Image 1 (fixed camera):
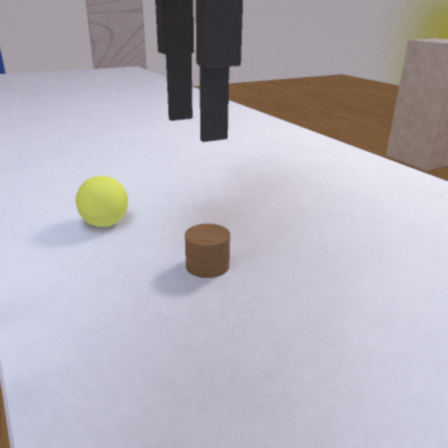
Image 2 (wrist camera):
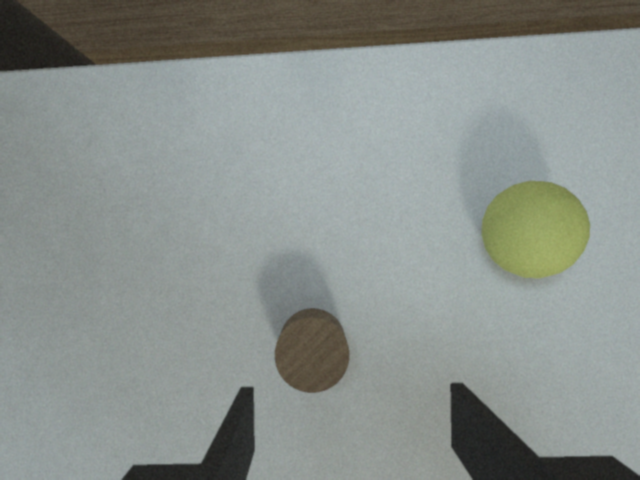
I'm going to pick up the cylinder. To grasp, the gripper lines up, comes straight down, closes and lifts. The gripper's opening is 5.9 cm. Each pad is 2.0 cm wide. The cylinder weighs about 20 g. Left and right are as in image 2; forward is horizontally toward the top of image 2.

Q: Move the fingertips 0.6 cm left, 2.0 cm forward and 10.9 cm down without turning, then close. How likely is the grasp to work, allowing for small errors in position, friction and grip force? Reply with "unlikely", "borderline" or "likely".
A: unlikely
